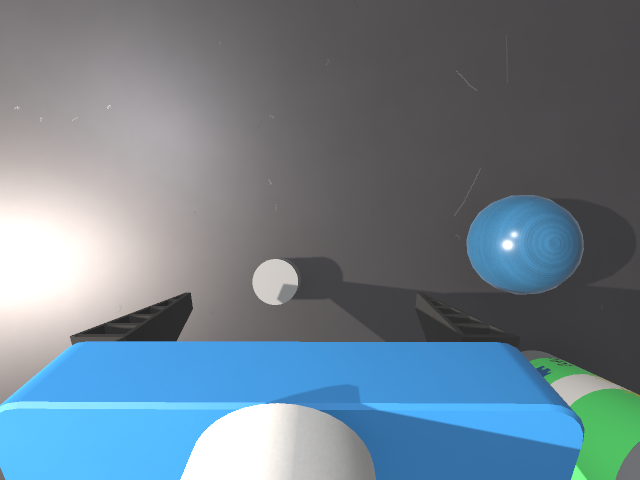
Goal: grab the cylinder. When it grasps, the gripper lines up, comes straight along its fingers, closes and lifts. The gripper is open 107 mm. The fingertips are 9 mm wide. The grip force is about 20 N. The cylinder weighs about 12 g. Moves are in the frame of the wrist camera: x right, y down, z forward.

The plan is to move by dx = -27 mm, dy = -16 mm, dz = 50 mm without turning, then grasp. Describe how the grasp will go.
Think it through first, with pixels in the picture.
Open fingertips: (179, 261) and (349, 260)
Their height above the table: 9 mm
Way in: clear.
The fingers overlap it by 17 mm from their tips.
Width at the pads: 26 mm
Once gripped, the pads press on it head-on.
Weight: about 12 g
Center of mass: (278, 280)
The pads can hold that.
Answer: It's held firmly, and lifts cleanly.

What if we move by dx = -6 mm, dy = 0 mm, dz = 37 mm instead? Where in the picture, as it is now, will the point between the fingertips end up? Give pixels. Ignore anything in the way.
(296, 289)

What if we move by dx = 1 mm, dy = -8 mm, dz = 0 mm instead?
(304, 284)

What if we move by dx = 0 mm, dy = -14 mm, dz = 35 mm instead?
(306, 265)

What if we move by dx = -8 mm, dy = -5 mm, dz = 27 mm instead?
(291, 282)
